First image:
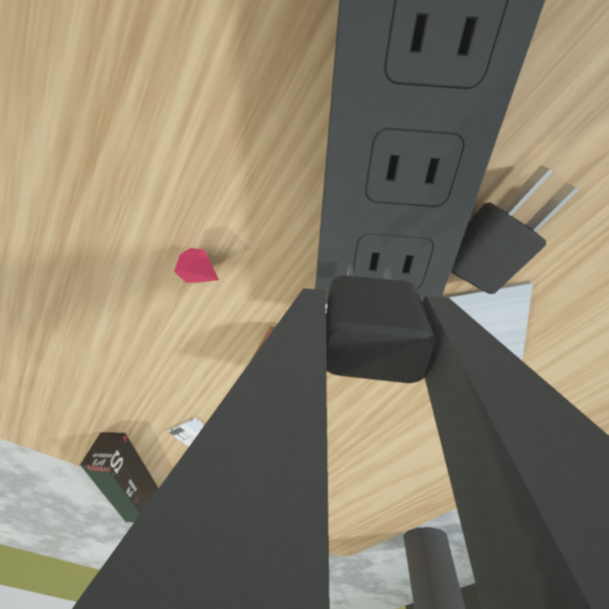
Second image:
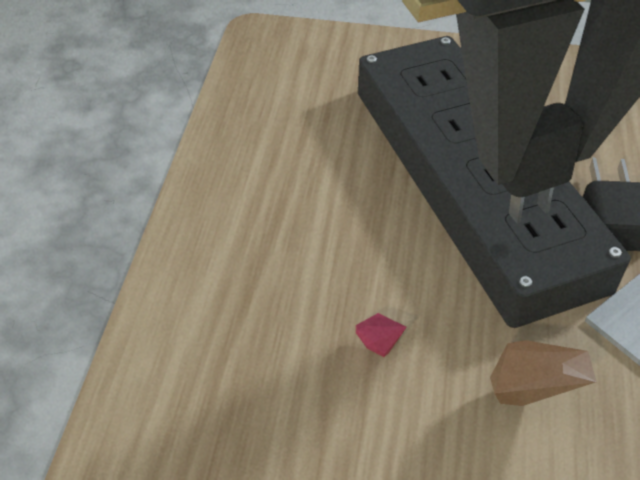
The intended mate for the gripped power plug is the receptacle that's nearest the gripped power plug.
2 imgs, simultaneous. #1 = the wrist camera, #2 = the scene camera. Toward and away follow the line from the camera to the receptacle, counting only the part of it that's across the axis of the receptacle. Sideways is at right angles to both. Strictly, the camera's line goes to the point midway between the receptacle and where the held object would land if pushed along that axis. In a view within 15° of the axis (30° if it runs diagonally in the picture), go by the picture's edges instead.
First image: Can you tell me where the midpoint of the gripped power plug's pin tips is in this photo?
(367, 274)
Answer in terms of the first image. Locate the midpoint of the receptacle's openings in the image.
(391, 263)
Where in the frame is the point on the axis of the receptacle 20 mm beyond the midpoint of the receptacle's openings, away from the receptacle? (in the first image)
(399, 291)
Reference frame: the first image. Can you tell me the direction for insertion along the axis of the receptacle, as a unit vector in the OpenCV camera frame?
[0.06, -0.58, 0.81]
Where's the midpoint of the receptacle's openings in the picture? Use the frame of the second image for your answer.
(545, 225)
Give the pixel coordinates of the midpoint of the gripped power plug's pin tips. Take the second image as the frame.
(528, 213)
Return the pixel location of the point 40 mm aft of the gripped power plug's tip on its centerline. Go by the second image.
(541, 134)
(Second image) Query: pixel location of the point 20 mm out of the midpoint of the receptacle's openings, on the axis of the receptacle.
(556, 191)
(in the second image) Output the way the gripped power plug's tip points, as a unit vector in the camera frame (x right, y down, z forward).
[0.07, 0.69, 0.72]
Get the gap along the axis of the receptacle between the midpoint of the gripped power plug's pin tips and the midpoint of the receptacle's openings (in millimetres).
11 mm
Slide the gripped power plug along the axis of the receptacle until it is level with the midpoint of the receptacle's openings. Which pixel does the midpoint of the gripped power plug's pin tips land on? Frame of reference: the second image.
(523, 231)
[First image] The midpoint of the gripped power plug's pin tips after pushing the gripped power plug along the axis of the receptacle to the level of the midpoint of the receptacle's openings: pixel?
(365, 260)
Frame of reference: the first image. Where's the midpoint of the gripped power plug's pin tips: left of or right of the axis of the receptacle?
left
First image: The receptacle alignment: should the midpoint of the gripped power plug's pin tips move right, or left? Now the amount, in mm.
right, 9 mm
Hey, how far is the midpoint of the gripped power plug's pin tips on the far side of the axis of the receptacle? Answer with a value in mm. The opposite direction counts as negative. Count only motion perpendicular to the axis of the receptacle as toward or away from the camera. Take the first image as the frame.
-4
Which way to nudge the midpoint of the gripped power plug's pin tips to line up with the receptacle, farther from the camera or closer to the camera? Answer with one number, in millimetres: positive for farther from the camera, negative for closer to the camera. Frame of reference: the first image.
4
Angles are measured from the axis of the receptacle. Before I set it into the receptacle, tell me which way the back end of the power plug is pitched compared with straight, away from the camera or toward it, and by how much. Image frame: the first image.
Toward the camera by 5°
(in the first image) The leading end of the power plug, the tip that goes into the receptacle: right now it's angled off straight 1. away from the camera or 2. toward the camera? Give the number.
1
